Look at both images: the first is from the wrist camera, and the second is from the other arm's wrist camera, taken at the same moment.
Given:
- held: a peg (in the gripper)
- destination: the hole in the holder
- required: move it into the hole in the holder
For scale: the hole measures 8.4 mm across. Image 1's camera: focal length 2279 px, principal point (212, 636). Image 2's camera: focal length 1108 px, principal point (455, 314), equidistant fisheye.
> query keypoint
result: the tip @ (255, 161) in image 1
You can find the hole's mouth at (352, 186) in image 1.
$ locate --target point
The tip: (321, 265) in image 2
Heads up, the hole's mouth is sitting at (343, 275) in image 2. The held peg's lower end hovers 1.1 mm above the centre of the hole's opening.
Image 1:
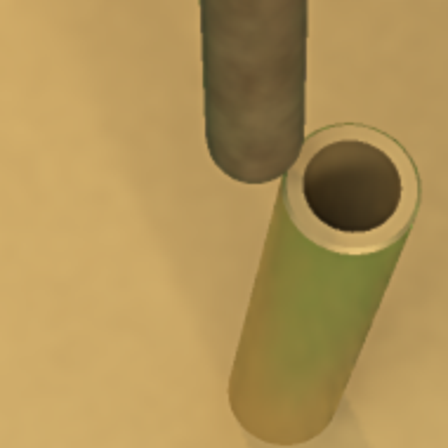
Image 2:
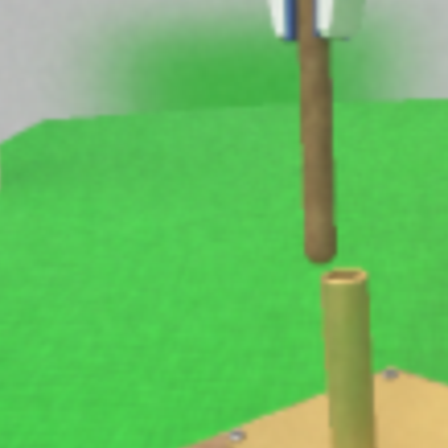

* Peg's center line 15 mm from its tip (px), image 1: (254, 51)
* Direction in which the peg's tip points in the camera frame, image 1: [0.02, 0.37, 0.93]
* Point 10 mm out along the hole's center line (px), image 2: (341, 236)
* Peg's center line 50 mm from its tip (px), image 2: (315, 67)
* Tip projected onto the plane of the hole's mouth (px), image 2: (321, 269)
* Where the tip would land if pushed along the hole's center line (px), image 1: (253, 166)

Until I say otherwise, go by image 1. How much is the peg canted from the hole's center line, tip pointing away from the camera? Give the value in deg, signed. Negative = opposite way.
-7

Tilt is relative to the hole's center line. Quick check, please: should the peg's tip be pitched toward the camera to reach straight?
No

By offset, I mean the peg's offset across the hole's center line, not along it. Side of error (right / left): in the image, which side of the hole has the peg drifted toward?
Left

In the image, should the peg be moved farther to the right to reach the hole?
Yes

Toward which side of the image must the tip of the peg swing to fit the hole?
Left

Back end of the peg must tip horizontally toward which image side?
Right
